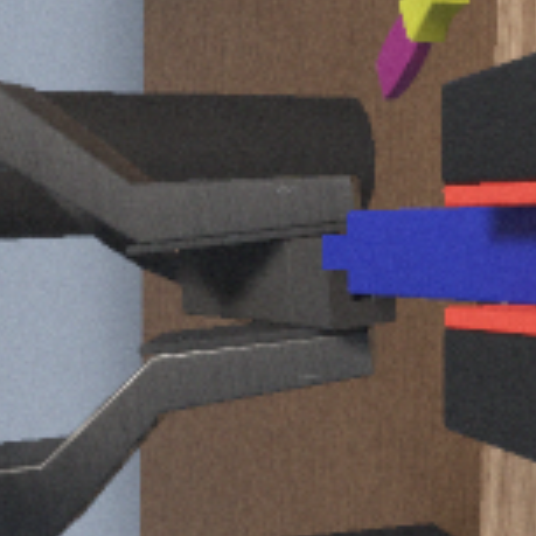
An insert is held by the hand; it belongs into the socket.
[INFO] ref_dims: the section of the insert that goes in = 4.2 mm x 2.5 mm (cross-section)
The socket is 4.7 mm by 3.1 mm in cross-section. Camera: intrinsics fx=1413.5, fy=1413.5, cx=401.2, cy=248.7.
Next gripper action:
Roll the insert 4° counterclockwise, as seen from its tail end. Shift the insert 3.5 mm toward the bottom of the picture and 5.7 mm to the far side. Then guide it straight in.

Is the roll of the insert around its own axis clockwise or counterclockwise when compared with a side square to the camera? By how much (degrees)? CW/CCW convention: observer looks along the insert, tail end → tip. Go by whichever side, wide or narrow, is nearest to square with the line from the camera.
Can't tell exactly from this view: probably between 5° clockwise and 25° counterclockwise. A closer look or another angle would help.
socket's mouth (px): (361, 281)
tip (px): (330, 251)
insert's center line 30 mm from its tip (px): (480, 253)
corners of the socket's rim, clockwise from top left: (349, 263), (370, 260), (373, 298), (352, 301)
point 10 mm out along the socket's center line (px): (406, 283)
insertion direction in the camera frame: [-0.55, -0.01, 0.83]
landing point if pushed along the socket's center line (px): (322, 251)
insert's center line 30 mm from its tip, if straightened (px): (480, 253)
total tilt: 0°
